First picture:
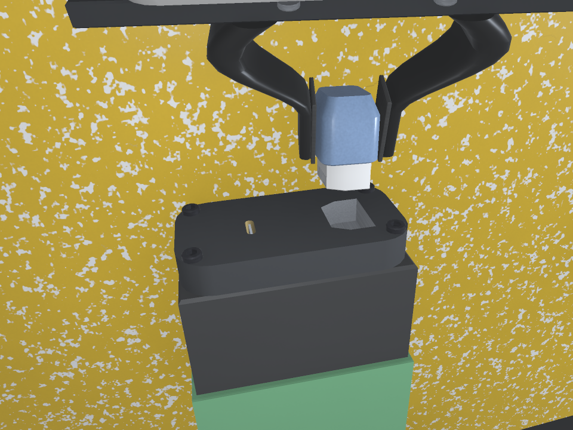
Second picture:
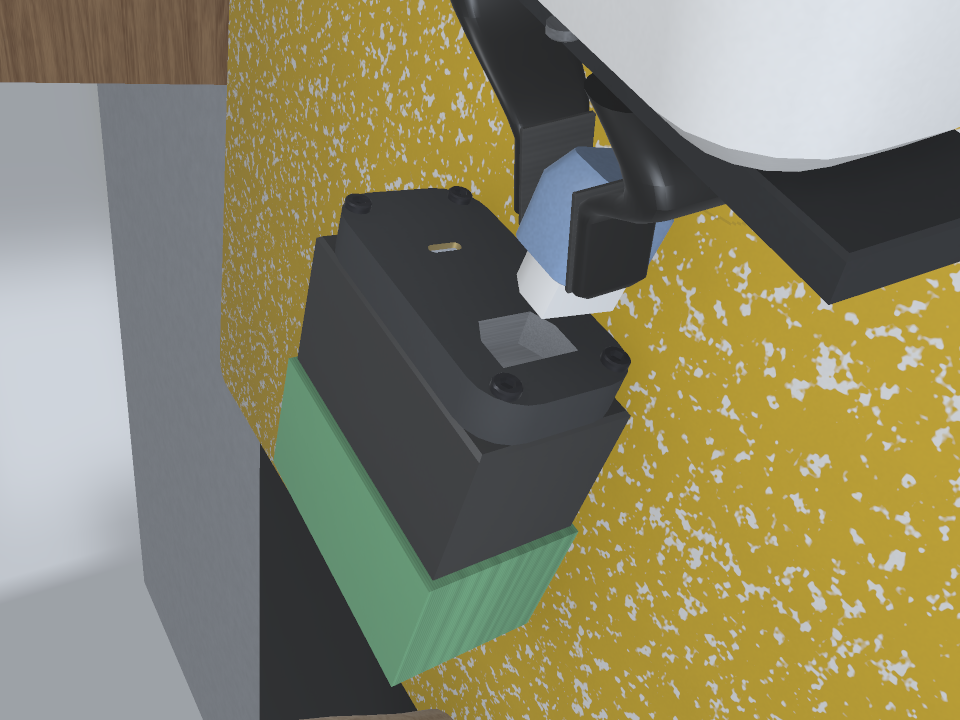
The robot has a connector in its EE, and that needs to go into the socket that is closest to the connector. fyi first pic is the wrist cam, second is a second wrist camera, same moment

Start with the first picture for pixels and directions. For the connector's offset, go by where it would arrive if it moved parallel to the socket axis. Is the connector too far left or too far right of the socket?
left
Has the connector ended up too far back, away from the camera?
Yes
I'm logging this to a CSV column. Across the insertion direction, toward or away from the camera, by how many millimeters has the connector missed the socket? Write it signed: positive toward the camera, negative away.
-5
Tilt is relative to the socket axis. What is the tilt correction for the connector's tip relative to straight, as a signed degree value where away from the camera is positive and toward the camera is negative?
+5°
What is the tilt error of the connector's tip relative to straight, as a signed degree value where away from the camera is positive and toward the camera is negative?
-5°
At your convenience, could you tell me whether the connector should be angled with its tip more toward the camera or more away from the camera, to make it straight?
Away
